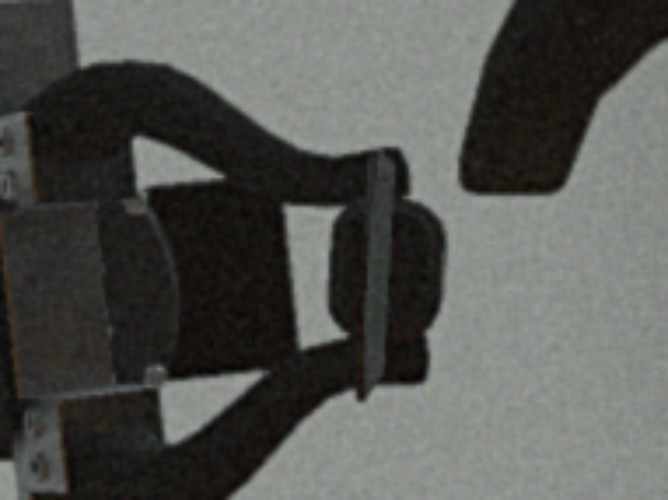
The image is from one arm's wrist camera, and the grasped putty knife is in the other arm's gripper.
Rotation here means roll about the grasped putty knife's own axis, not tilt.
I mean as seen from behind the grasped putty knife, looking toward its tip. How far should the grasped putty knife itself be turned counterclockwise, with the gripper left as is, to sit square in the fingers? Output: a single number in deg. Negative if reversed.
-9.6
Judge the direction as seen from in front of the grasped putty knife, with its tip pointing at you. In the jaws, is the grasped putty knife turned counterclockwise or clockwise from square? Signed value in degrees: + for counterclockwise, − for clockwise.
-9.6
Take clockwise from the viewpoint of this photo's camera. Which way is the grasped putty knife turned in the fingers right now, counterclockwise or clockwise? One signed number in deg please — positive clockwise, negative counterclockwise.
9.6
